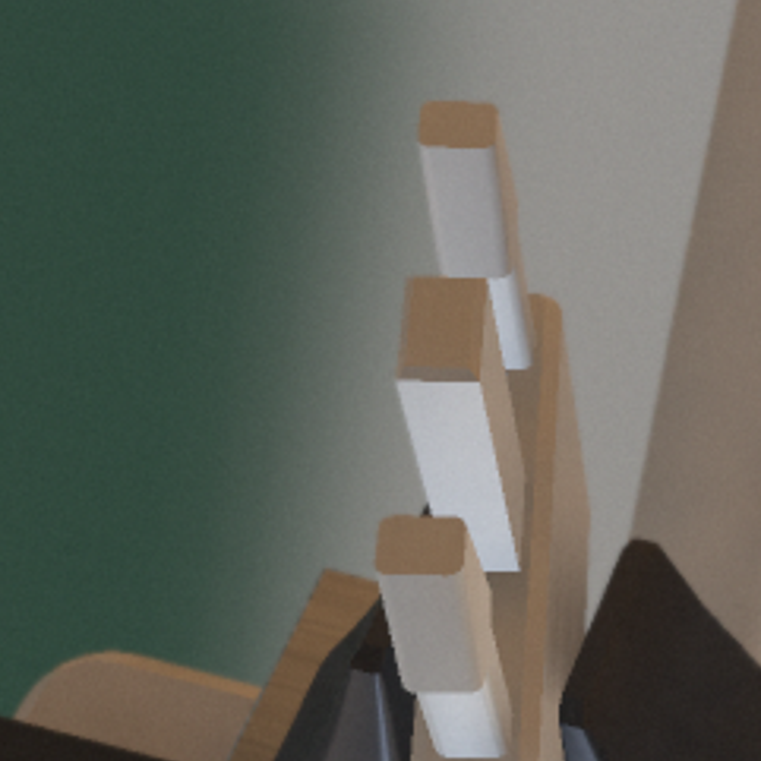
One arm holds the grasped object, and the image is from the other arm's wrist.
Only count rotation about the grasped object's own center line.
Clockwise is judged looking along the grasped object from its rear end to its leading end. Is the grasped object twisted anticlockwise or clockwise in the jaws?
clockwise

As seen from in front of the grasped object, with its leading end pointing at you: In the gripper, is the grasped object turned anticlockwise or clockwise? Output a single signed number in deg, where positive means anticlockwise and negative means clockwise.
17

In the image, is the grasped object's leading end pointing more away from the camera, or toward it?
toward
